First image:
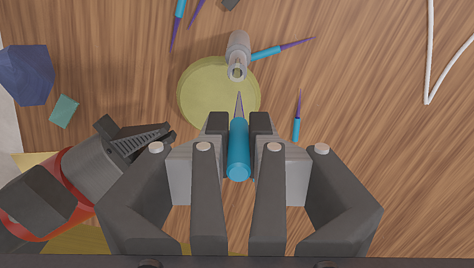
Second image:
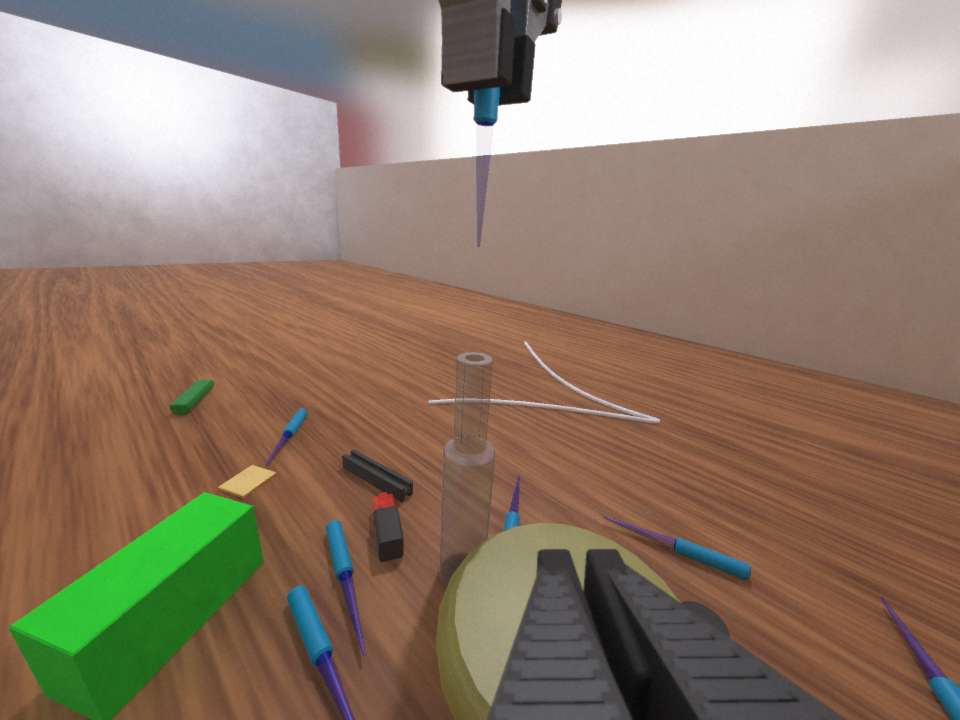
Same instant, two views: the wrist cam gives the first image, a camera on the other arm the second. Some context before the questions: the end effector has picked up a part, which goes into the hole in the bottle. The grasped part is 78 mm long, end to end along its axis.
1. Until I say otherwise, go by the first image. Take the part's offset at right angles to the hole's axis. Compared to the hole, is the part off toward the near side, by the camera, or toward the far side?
Toward the near side, 2.7 mm.
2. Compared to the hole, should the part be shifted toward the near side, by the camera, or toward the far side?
Toward the far side, 2.7 mm.
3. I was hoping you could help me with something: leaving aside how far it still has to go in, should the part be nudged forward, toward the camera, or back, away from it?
back
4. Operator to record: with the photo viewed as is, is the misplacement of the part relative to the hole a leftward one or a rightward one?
Rightward
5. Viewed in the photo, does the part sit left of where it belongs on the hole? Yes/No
No
